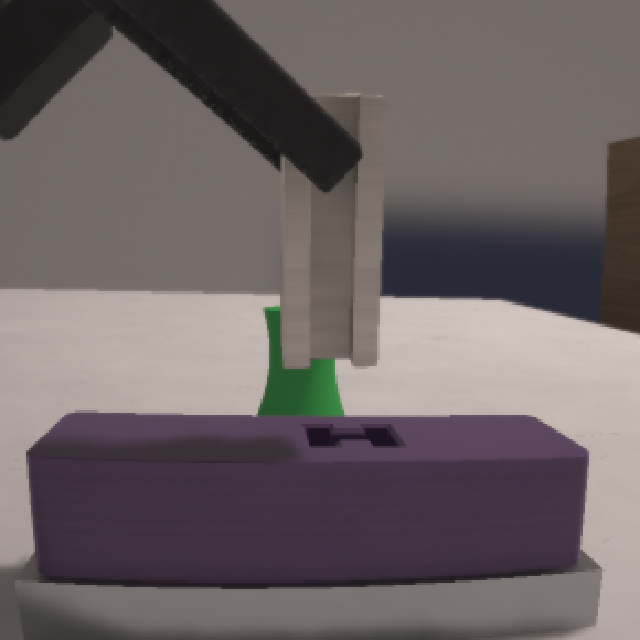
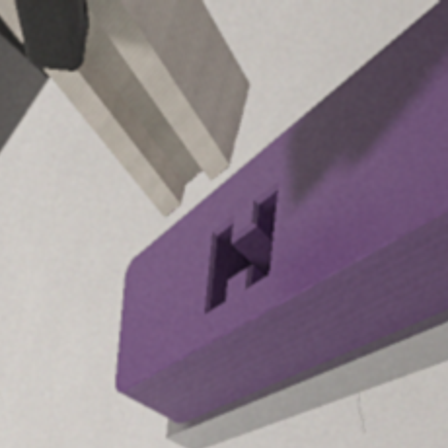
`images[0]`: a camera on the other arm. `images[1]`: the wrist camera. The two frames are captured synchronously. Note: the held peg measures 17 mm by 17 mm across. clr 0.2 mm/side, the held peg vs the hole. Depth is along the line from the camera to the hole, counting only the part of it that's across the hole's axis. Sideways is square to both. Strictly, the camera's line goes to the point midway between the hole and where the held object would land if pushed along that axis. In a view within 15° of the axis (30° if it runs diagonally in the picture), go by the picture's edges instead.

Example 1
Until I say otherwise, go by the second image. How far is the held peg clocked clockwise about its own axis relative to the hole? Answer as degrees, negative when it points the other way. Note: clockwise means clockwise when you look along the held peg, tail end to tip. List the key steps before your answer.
Across its tip, its midline runs from [176, 181] to [239, 128]
Matched to the hole, that would run from [176, 181] to [239, 128]
So it's rolled about 0°
Answer: 0
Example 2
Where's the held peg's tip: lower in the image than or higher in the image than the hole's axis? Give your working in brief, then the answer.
Tip at [206, 156], hole at [239, 251]
Gap along the axis ≈ 17.3 mm
Pushed straight in, it lands at [262, 213]
Its miss has a component of 44.2 px toward the top of the picture
Scale that way ≈ 5.85 px/mm
Offset = 44.2 / 5.85 = 7.6 mm
Answer: higher
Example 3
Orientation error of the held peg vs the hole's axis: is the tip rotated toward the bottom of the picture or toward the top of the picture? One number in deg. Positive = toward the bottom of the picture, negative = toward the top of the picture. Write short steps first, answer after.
Tip at [206, 156]
20 mm back along its center line: [131, 46]
If it were straight, that would be at [124, 72]
The difference has a component of 25.2 px toward the top of the picture
At about 8.22 px/mm, that's 25.2 / 8.22 = 3.1 mm
Its tail end leans asin(3.1 / 20) = 9° that way, so its tip points toward the bottom of the picture
Answer: 9
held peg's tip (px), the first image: [326, 352]
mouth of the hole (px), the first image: [350, 434]
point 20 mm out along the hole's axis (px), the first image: [353, 336]
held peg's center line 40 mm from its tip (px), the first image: [331, 140]
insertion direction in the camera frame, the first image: [-0.04, 1.00, 0.08]
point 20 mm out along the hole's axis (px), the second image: [174, 191]
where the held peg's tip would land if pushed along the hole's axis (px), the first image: [325, 440]
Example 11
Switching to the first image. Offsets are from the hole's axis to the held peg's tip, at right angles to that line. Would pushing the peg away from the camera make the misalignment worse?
No
